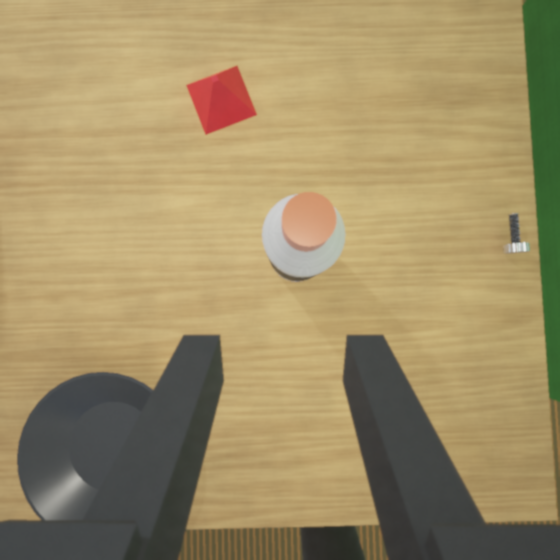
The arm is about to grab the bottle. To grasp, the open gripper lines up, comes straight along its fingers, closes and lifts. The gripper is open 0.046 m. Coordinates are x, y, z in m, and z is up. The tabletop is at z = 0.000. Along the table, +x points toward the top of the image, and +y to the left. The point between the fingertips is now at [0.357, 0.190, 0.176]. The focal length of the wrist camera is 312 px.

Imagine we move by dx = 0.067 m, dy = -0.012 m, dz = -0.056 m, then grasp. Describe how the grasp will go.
It's held firmly, and lifts cleanly.

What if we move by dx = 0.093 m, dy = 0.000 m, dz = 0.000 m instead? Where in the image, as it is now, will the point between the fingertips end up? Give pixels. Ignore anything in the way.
[283, 117]

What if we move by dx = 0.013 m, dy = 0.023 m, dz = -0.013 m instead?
[228, 321]
